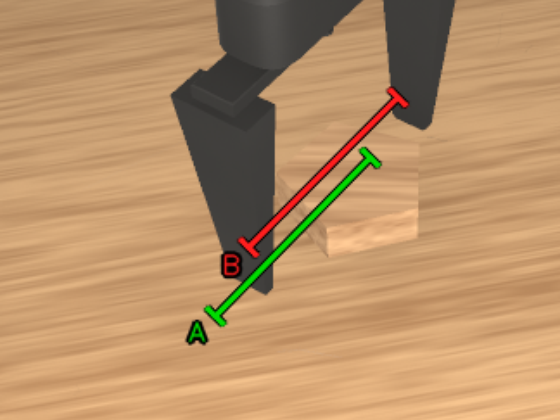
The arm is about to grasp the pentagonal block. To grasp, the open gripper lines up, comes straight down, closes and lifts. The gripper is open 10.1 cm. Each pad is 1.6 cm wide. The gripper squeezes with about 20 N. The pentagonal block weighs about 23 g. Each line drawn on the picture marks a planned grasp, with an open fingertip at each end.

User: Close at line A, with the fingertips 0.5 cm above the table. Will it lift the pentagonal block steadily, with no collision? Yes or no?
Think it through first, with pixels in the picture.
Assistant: Open fingertips: (215, 316) and (370, 157)
Way in: a finger hits the pentagonal block at (383, 142).
Answer: No
